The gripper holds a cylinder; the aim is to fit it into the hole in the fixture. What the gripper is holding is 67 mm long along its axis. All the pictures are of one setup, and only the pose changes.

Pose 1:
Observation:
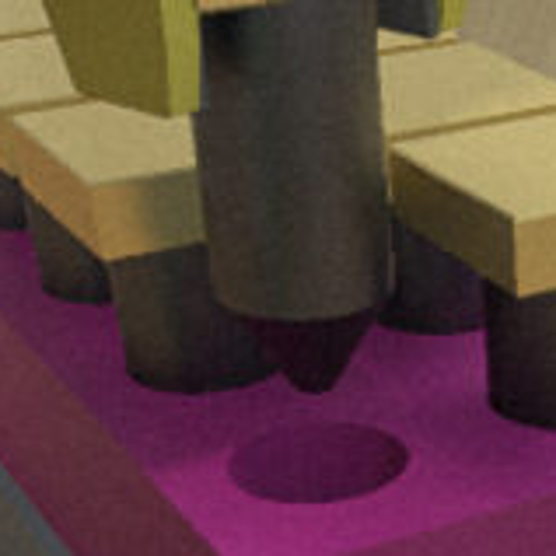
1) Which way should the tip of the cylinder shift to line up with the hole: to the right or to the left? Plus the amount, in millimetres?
Left, 1 mm
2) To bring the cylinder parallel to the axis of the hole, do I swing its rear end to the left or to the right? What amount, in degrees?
Left, 1.1°
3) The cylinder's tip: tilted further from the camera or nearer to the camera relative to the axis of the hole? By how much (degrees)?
Nearer, 0.2°
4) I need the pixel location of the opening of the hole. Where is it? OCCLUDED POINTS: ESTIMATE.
(318, 461)
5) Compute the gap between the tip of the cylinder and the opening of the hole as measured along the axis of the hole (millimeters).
7 mm

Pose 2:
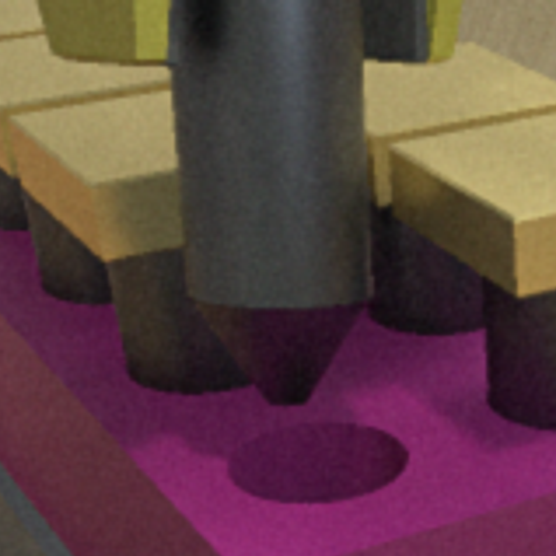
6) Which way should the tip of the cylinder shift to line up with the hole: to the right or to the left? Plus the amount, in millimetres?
Right, 3 mm
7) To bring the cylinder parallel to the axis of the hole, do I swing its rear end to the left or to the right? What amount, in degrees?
Left, 4.1°
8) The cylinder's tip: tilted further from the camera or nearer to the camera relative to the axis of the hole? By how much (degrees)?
Nearer, 12.3°
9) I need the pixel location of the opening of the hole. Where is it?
(318, 461)
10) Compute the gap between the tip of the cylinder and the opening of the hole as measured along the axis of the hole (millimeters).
8 mm
